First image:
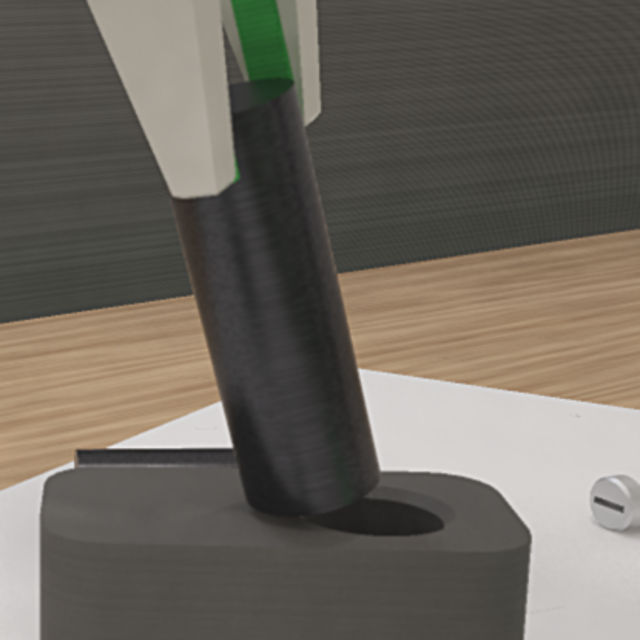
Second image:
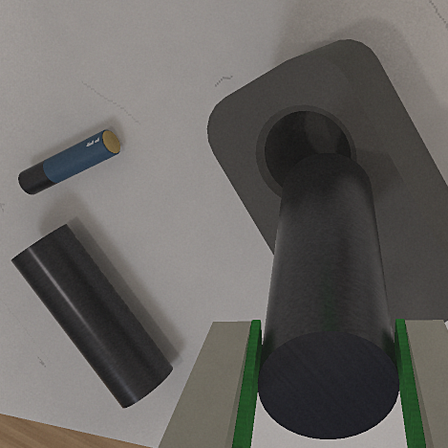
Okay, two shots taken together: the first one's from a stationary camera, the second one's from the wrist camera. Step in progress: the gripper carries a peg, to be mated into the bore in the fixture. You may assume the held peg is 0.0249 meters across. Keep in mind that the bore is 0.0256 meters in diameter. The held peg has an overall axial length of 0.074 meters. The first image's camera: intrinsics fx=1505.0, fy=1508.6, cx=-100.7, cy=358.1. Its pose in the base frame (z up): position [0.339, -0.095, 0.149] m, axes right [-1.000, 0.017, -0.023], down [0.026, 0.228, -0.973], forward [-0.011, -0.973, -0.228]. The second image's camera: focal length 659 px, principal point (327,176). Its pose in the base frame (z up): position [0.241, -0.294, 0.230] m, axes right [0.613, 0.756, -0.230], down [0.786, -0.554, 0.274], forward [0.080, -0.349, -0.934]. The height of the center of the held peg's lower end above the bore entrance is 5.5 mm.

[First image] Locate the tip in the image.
(312,483)

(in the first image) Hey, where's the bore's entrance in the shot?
(372,509)

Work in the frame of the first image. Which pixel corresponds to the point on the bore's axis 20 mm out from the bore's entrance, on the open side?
(377,405)

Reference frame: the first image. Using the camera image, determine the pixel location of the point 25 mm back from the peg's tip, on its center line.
(283,361)

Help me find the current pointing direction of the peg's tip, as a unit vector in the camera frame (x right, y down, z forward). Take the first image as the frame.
[0.29, 0.91, 0.30]

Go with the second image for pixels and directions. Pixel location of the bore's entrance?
(305,156)

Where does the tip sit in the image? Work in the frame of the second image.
(327,194)

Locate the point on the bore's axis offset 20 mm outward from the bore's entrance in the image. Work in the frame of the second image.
(284,176)

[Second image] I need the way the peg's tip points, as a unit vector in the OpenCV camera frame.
[0.00, -0.43, 0.90]

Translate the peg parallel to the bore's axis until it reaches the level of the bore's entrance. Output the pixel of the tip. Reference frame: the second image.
(331,188)

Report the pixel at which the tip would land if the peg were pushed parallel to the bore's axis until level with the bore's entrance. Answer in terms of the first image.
(311,511)

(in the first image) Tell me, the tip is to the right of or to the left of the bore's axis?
left

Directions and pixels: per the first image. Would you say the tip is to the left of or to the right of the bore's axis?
left

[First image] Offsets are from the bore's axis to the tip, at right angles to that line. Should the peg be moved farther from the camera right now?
Yes

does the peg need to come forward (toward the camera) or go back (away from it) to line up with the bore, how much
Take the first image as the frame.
back, 3.9 mm

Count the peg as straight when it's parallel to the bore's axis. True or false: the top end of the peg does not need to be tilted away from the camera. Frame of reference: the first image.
False

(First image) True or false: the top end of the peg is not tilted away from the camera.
True

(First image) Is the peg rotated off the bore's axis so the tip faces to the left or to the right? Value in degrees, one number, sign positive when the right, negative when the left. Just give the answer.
14

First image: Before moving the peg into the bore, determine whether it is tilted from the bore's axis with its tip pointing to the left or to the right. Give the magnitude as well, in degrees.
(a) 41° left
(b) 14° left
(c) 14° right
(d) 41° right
c

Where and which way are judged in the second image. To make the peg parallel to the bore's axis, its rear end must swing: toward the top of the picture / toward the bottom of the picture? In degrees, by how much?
up, 9°

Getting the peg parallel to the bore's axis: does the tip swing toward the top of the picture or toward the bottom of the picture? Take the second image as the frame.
down
